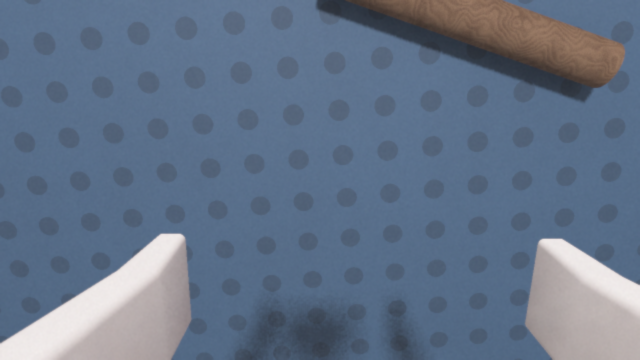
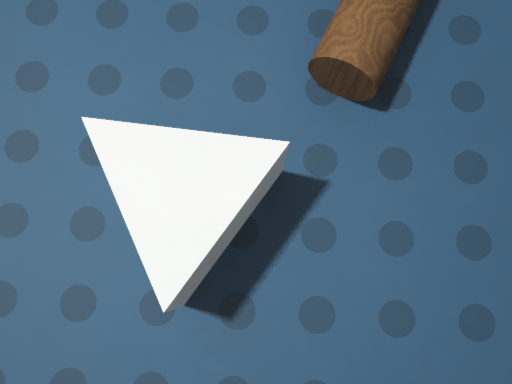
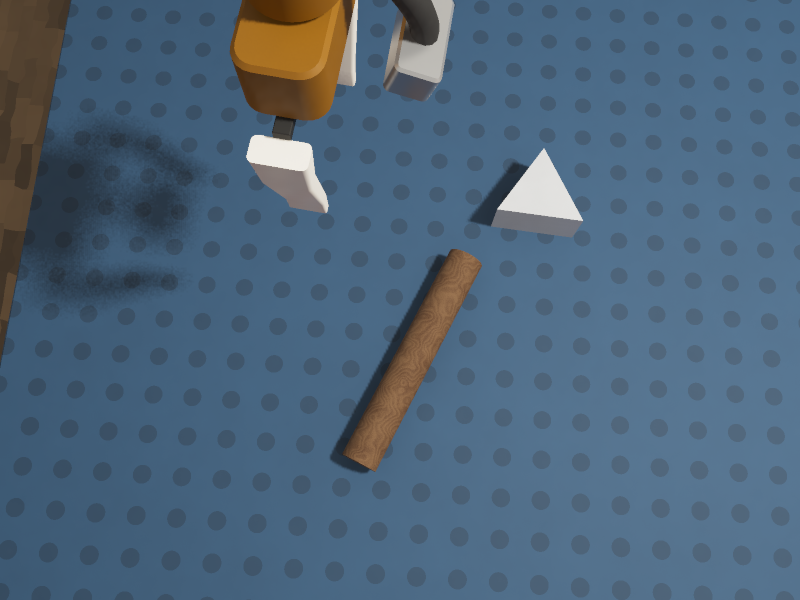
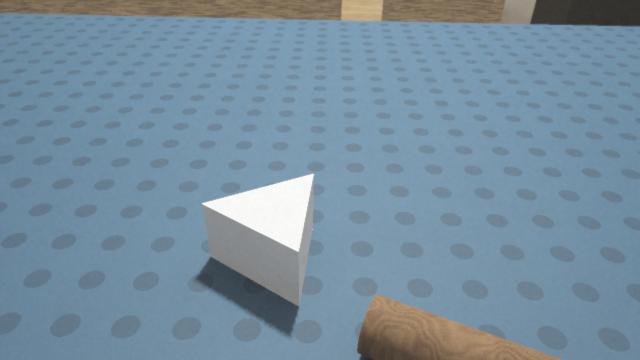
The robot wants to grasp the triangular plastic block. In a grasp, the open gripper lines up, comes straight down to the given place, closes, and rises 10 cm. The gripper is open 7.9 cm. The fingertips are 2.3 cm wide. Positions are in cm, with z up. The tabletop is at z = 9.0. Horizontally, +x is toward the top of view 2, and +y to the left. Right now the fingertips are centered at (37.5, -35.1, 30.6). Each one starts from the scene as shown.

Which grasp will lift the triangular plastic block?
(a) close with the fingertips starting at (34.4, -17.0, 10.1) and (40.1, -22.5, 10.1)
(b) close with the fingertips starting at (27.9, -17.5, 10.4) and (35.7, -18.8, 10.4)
(b)

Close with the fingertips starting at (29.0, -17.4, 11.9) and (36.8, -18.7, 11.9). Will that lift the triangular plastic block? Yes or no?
Yes

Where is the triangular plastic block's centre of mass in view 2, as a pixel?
(187, 198)
